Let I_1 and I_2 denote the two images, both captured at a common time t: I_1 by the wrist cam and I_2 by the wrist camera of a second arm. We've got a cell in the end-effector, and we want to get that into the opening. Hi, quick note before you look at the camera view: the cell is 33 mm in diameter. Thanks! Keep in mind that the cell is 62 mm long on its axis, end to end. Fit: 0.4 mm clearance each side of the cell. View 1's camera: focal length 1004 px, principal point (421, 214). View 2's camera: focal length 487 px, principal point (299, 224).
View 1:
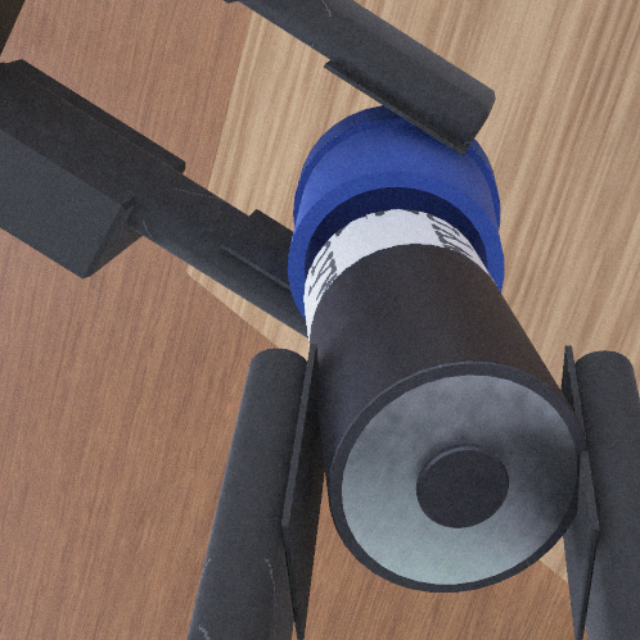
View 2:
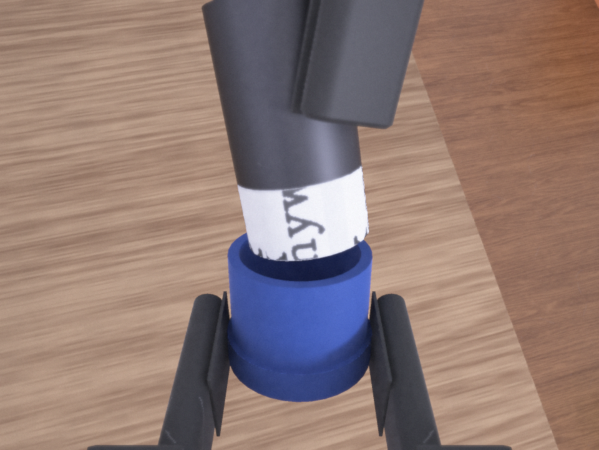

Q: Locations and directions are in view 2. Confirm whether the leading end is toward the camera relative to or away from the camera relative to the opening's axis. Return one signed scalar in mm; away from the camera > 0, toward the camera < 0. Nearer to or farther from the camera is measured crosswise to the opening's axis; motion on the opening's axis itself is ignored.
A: 1.4
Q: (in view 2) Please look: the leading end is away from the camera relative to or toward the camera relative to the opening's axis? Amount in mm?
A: Away, 1.4 mm
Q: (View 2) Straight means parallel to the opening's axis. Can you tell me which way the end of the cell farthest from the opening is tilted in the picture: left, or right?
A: Left
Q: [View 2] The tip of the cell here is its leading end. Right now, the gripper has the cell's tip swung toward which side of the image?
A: Right
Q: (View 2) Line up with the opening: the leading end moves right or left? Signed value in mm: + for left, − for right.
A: 2.5
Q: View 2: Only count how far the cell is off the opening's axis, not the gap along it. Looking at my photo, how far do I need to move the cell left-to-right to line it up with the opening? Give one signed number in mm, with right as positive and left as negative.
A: -2.5 mm
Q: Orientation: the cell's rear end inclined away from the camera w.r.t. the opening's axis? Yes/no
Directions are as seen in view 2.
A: Yes
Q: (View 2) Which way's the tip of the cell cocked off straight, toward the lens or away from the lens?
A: Toward
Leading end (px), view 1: (395, 295)
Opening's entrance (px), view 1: (396, 272)
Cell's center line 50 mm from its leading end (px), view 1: (445, 437)
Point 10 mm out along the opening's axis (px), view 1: (395, 298)
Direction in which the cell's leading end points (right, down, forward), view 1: [-0.16, -0.31, 0.94]
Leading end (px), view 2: (309, 236)
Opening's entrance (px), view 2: (300, 250)
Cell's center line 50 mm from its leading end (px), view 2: (279, 44)
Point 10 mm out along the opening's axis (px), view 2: (300, 217)
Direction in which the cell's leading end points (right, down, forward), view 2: [0.15, 0.93, 0.33]
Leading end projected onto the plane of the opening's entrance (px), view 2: (308, 248)
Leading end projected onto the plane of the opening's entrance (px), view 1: (395, 285)
